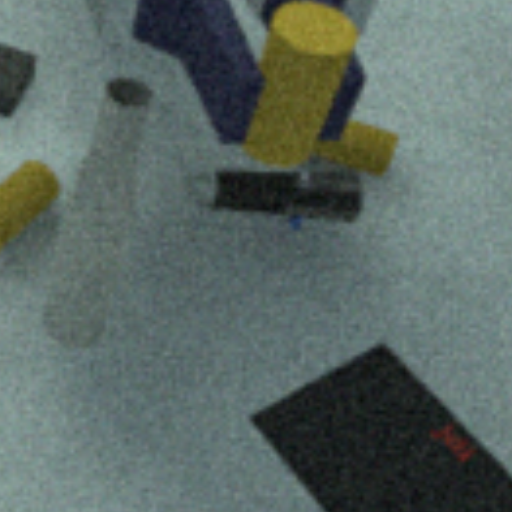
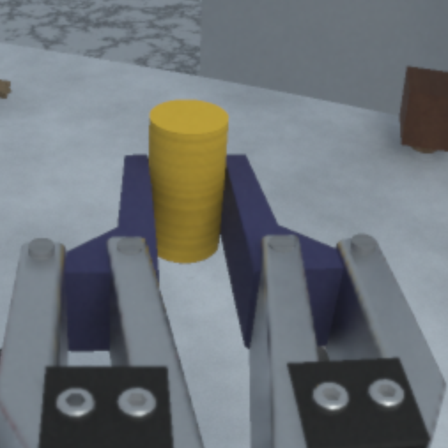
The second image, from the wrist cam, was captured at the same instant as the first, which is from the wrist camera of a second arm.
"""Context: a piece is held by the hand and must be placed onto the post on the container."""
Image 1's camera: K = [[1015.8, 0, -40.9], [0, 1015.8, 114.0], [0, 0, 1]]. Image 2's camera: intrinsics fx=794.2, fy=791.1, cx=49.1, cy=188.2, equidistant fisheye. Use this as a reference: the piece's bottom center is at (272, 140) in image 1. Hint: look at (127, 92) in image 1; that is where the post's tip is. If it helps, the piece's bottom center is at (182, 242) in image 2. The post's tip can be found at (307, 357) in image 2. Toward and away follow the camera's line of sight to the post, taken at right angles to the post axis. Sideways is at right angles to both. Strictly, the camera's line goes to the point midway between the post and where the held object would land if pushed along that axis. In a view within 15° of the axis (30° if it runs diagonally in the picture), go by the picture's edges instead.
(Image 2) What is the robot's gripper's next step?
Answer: Move the piece 29.5 mm right and 21.4 mm closer to the camera. Then guide it straight on.
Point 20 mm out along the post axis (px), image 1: (142, 28)
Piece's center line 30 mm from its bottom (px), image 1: (313, 32)
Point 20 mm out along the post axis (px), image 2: (321, 279)
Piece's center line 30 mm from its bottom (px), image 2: (188, 121)
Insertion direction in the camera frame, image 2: [0.05, 0.86, 0.50]
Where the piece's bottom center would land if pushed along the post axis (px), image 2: (180, 281)
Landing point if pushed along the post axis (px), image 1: (259, 173)

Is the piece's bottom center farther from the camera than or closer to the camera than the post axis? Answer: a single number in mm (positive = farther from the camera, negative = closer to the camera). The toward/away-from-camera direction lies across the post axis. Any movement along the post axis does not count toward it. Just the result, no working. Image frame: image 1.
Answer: -13.6

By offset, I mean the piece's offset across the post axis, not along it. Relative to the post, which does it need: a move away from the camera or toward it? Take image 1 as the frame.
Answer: away

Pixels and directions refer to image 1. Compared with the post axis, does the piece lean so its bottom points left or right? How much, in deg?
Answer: Right, 1°
